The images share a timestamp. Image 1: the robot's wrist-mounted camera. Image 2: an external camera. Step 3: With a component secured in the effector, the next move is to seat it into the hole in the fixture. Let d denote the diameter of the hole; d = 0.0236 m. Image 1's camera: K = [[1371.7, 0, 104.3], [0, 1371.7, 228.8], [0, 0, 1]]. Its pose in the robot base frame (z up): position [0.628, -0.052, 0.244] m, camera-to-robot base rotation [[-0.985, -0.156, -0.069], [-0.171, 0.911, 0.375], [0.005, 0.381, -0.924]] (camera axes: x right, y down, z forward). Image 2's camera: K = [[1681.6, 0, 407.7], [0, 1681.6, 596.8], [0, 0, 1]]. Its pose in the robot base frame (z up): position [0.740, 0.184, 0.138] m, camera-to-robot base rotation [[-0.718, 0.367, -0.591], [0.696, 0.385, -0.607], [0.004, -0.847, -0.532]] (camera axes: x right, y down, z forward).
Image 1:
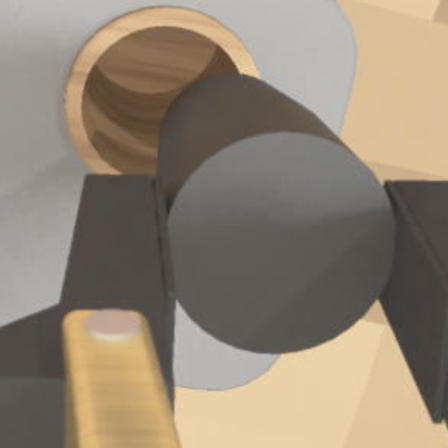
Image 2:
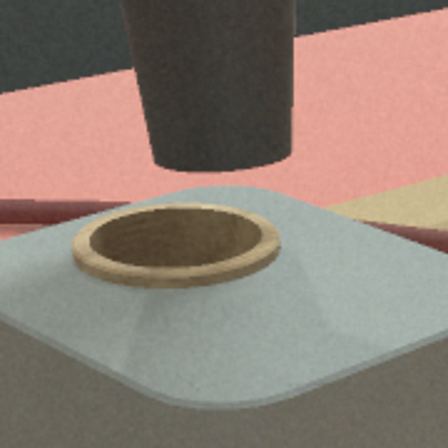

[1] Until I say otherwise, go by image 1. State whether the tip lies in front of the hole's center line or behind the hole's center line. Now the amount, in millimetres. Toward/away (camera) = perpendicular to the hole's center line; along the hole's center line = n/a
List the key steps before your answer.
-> Image 1: tip at (227, 140), hole at (163, 106)
Image 2: tip at (223, 155), hole at (176, 236)
Let g be the gap along the axis, d the offset away from image 1's camera, and s the offset to the right in image 1
s ≈ 7.7 mm
In image 1 it looks 5.9 mm out along the axis: 0.3 g + 0.95 d - 0.06 s = 5.9
In image 2 it looks 10.5 mm out along the axis: 0.94 g - 0.18 d + 0.29 s = 10.5
Solving: g = 9.5 mm, d = 3.7 mm
Final answer: 3.7 mm behind
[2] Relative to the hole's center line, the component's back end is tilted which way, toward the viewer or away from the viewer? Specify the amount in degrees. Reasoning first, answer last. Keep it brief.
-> Tip at (227, 140)
30 mm back along its center line: (258, 203)
If it were straight, that would be at (250, 223)
The difference has a component of 17.5 px toward the viewer
At about 7.94 px/mm, that's 17.5 / 7.94 = 2.2 mm
Its back end leans asin(2.2 / 30) = 4° that way, so its tip points away from the viewer
Final answer: 4° toward
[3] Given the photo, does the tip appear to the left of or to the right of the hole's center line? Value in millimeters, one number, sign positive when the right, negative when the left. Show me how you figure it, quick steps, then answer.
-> Tip at (227, 140), hole at (163, 106)
Gap along the axis ≈ 9.5 mm
Pushed straight in, it lands at (221, 119)
Its miss has a component of 54.2 px to the right
Scale that way ≈ 7.02 px/mm
Offset = 54.2 / 7.02 = 7.7 mm
Final answer: 7.7
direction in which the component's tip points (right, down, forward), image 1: [-0.03, -0.30, 0.95]
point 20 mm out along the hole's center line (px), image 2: (165, 89)
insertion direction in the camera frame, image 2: [0.00, 0.85, 0.53]
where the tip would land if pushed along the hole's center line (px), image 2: (226, 222)
